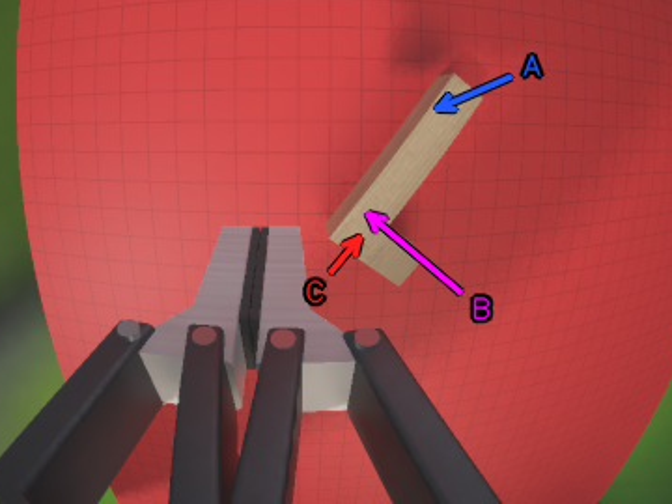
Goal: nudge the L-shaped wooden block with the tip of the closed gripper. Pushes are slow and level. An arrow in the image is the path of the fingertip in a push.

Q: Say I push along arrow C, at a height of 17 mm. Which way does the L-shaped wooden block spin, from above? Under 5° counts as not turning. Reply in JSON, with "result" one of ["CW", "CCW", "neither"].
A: {"result": "neither"}
